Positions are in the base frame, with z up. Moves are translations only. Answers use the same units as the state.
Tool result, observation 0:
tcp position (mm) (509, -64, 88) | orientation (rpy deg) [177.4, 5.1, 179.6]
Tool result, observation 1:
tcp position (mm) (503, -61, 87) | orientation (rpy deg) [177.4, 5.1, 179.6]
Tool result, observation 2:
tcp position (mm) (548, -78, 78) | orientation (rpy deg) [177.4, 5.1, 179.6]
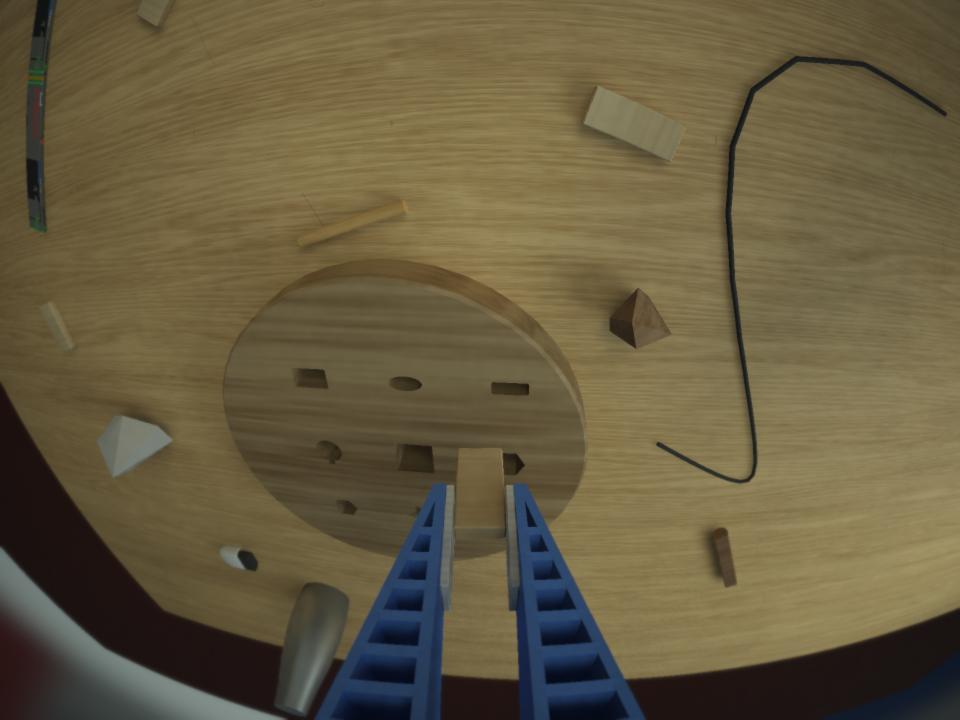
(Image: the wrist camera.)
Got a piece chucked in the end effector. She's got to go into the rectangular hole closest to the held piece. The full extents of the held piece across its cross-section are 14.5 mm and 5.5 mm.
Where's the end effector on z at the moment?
78 mm

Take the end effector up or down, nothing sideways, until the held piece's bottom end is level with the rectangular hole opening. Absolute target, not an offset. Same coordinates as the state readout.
(548, -78, 40)

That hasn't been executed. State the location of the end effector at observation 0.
(509, -64, 88)
